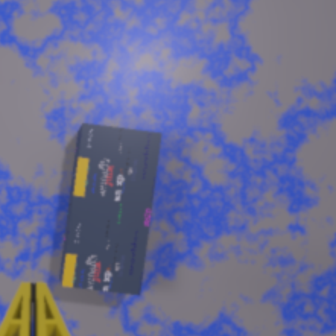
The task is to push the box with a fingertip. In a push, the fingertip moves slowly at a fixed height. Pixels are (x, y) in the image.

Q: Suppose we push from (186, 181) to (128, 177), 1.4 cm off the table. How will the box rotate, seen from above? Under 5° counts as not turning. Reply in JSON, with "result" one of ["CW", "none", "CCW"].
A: {"result": "CCW"}
